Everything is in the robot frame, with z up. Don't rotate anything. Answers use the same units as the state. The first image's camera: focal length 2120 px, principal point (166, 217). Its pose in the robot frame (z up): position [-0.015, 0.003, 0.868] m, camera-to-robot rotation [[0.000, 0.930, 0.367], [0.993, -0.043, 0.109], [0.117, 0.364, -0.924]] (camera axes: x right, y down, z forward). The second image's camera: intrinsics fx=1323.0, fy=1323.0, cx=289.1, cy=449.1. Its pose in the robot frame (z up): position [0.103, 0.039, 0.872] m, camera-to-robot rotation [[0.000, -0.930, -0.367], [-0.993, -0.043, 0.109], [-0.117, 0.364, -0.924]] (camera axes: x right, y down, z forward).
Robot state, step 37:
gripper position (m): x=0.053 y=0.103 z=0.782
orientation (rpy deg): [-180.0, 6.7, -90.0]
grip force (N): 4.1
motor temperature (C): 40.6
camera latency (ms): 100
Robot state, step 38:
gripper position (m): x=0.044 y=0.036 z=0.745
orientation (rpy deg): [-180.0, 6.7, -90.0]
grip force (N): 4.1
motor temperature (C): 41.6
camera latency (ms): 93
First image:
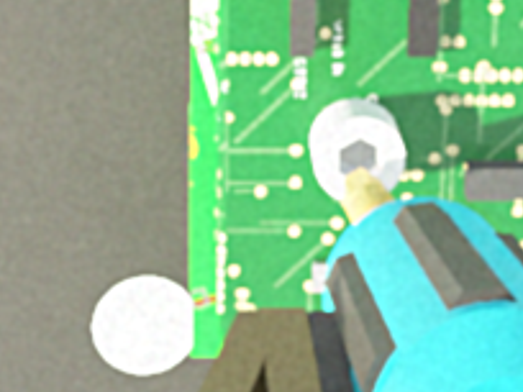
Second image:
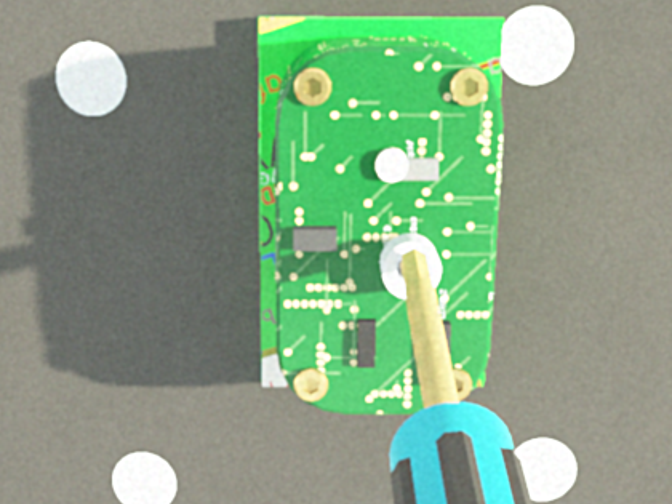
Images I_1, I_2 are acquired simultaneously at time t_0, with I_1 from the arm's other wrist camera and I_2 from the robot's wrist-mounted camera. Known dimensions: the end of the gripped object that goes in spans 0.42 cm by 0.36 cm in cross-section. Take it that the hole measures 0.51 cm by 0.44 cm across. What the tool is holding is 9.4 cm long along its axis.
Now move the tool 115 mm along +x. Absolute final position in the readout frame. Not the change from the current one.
x=0.159 y=0.036 z=0.745
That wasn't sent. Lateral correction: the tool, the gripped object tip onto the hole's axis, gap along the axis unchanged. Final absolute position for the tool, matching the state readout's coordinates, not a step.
x=0.042 y=0.036 z=0.745
